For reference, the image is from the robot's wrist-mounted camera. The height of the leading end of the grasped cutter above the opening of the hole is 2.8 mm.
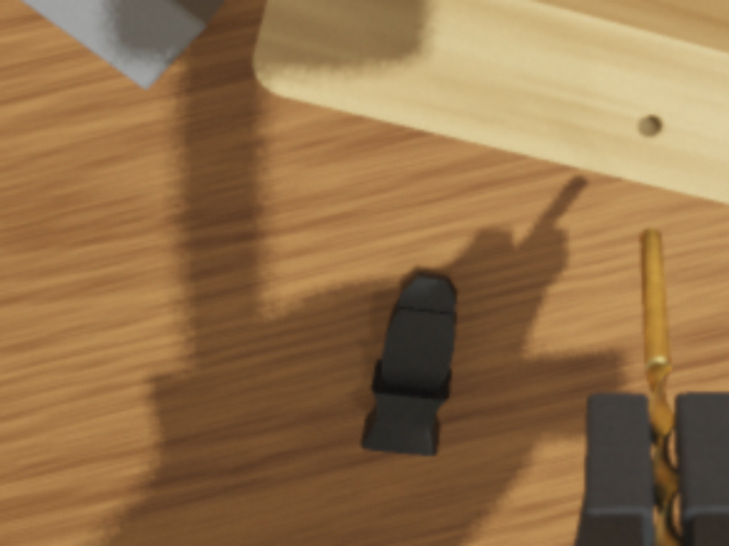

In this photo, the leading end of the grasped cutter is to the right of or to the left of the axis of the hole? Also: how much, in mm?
3.6 mm left
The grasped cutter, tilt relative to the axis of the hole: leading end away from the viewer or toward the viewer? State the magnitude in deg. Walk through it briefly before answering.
If it were straight, the grasped cutter would be seen about 35° from end-on
It's seen about 37° from end-on
Its tail end leans 37 - 35 = 2° away from the viewer, so its leading end points toward the viewer
Answer: 2 degrees toward
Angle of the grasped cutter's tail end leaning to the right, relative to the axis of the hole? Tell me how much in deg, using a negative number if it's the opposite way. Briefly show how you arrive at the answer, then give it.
Leading end at (650, 236)
30 mm back along its center line: (659, 394)
If it were straight, that would be at (682, 385)
The difference has a component of 24.3 px to the left
At about 8.45 px/mm, that's 24.3 / 8.45 = 2.9 mm
Its tail end leans asin(2.9 / 30) = 6° that way, so its leading end points to the right
Answer: -6
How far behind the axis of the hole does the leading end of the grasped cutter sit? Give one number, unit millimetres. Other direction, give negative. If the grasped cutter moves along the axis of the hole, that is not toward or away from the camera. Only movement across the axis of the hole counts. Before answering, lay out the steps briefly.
Leading end at (650, 236), hole at (650, 127)
Gap along the axis ≈ 2.8 mm
Pushed straight in, it lands at (648, 224)
Its miss has a component of 94.1 px away from the viewer
Scale that way ≈ 5.95 px/mm
Offset = 94.1 / 5.95 = 15.8 mm
Answer: 15.8
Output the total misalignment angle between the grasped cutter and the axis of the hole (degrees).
6
